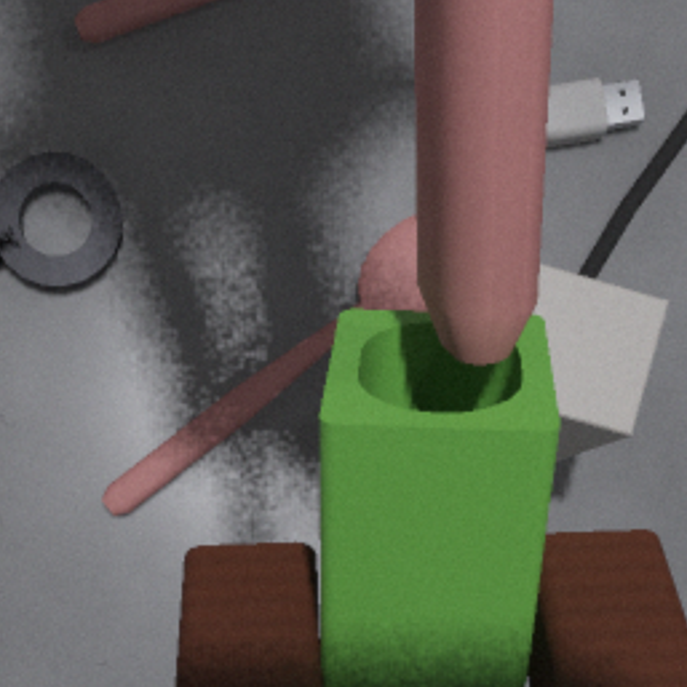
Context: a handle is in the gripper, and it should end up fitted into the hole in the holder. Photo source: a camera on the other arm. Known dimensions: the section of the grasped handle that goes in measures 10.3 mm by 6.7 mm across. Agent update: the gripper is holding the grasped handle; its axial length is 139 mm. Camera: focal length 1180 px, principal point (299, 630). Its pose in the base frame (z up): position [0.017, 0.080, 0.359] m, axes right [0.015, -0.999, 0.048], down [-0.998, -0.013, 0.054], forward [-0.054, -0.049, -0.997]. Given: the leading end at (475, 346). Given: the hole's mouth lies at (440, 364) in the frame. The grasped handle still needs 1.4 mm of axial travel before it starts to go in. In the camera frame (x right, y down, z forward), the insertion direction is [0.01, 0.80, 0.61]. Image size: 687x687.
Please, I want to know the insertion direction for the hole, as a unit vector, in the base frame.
[-0.83, -0.05, -0.56]
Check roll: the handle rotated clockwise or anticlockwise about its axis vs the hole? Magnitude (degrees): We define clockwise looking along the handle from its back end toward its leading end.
Anticlockwise, 22°
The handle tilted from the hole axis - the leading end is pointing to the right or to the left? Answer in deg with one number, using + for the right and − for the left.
+3
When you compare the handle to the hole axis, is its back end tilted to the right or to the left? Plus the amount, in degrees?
Left, 3°
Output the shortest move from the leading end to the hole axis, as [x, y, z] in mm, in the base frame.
[0.0, 2.3, -0.3]
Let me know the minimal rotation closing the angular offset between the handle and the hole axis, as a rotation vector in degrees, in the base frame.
[2, 0, -3]
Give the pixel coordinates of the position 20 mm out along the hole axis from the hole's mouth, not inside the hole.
(459, 54)
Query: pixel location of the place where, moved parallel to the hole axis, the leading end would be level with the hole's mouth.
(473, 364)
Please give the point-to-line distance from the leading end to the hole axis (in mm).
2 mm
